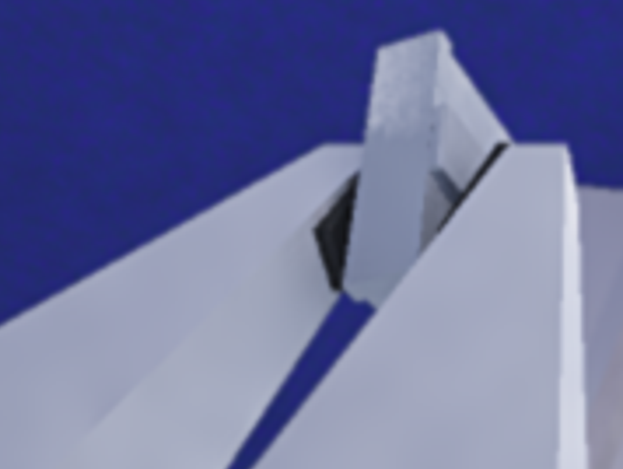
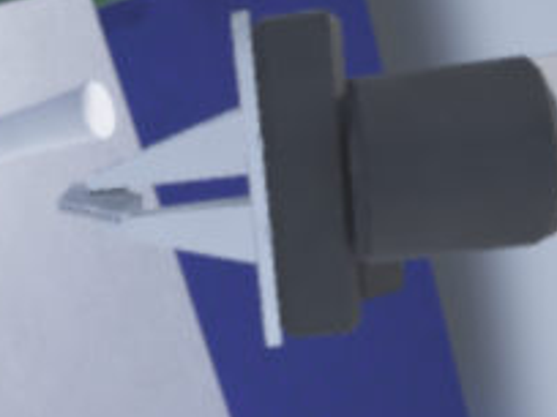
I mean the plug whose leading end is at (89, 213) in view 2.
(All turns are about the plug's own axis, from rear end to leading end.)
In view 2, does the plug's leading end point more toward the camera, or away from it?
Toward

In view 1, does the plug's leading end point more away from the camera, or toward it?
Away

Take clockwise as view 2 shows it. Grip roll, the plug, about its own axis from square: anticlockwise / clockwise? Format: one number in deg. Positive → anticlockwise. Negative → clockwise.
-14
